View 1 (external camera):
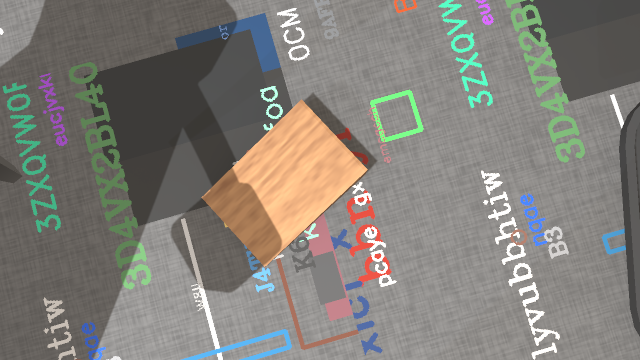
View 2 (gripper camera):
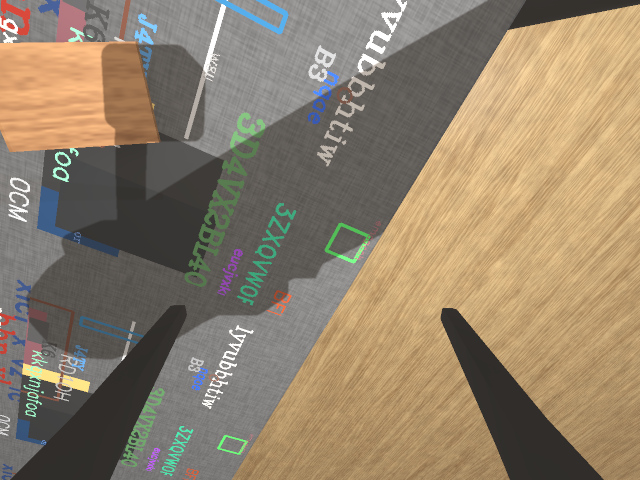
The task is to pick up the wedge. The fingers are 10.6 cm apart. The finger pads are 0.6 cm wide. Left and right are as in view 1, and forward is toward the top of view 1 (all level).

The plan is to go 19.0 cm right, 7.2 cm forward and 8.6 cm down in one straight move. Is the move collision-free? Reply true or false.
true
